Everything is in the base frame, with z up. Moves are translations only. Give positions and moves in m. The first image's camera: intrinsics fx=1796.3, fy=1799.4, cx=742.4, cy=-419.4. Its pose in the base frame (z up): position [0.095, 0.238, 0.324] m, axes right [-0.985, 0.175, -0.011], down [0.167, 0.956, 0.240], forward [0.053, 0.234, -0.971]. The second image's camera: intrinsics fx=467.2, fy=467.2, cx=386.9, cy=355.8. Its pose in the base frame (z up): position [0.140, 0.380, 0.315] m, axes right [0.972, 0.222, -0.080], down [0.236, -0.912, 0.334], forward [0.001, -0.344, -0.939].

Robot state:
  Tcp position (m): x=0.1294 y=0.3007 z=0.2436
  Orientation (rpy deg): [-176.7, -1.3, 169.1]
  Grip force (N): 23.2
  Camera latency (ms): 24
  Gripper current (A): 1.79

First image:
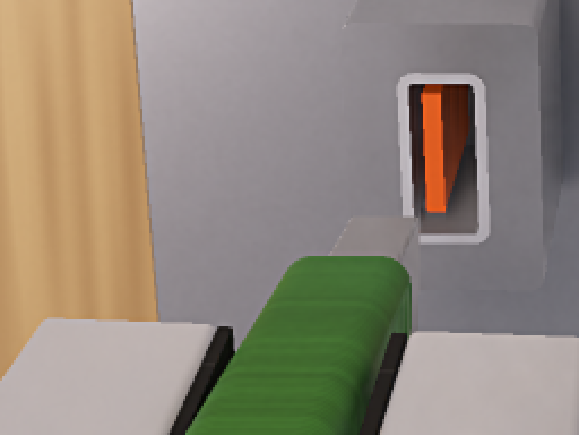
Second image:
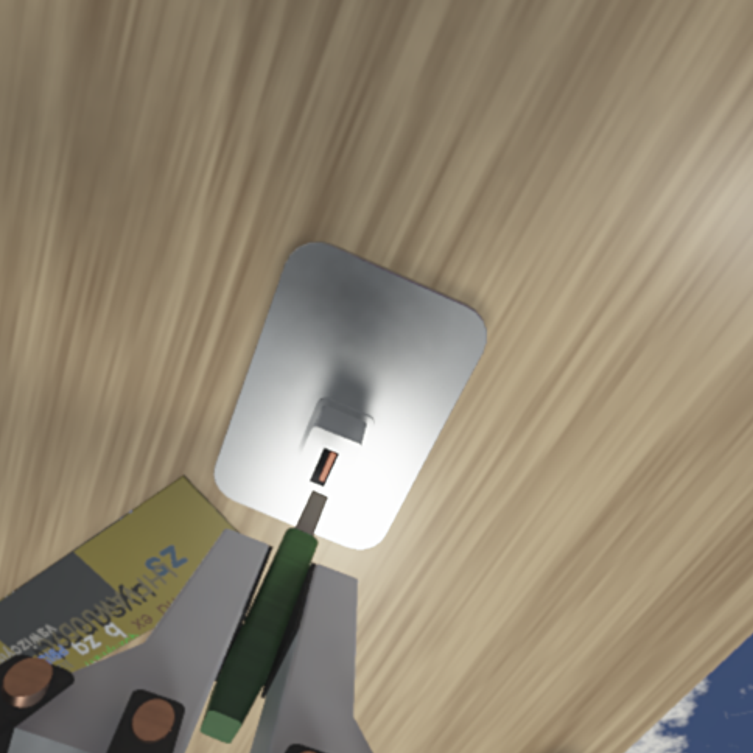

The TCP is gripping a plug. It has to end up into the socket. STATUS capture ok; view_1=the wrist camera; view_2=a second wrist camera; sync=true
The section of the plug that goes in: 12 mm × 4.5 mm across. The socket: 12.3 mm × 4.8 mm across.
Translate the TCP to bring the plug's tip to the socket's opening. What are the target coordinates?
x=0.1283 y=0.3004 z=0.2270

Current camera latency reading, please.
24 ms

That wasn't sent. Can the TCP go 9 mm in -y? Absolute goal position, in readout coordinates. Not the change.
x=0.1294 y=0.2917 z=0.2436
